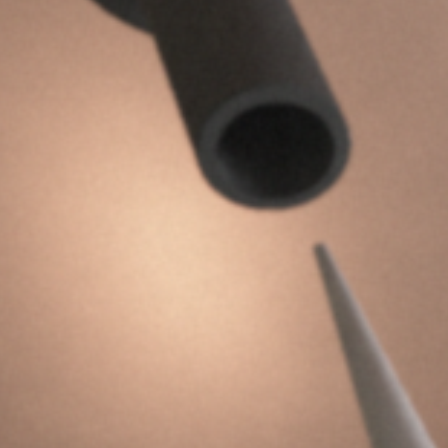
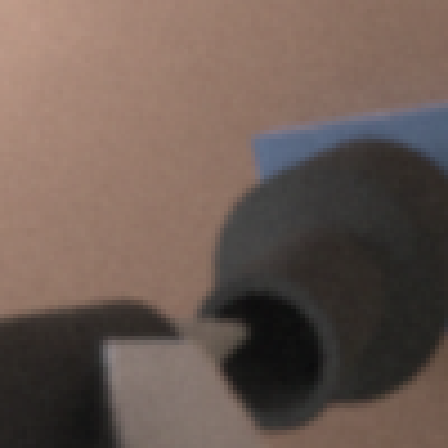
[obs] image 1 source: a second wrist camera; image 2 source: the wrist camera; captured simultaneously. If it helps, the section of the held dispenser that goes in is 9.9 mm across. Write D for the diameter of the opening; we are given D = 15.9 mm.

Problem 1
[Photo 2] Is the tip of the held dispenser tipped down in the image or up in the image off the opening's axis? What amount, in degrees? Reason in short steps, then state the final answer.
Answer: Tip at (238, 332)
50 mm back along its center line: (122, 369)
If it were straight, that would be at (120, 442)
The difference has a component of 72.7 px up in the image
At about 11.38 px/mm, that's 72.7 / 11.38 = 6.4 mm
Its tail end leans asin(6.4 / 50) = 7° that way, so its tip points down in the image
Final answer: down, 7 degrees
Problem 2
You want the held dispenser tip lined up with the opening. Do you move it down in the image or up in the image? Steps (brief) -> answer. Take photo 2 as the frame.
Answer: Tip at (238, 332), opening at (264, 351)
Gap along the axis ≈ 13.3 mm
Pushed straight in, it lands at (259, 312)
Its miss has a component of 38.9 px up in the image
Scale that way ≈ 7.65 px/mm
Offset = 38.9 / 7.65 = 5.1 mm
Final answer: down
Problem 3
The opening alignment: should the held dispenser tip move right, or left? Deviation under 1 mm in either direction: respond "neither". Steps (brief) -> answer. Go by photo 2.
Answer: Tip at (238, 332), opening at (264, 351)
Gap along the axis ≈ 13.3 mm
Pushed straight in, it lands at (259, 312)
Its miss has a component of 3.7 px left
Scale that way ≈ 7.4 px/mm
Offset = 3.7 / 7.4 = 0.5 mm
Final answer: neither
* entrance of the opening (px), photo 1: (277, 153)
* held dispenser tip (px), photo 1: (319, 247)
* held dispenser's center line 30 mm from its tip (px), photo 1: (396, 436)
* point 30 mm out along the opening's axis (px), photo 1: (345, 317)
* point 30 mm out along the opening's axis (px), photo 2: (212, 408)
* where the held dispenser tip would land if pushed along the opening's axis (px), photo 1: (292, 180)
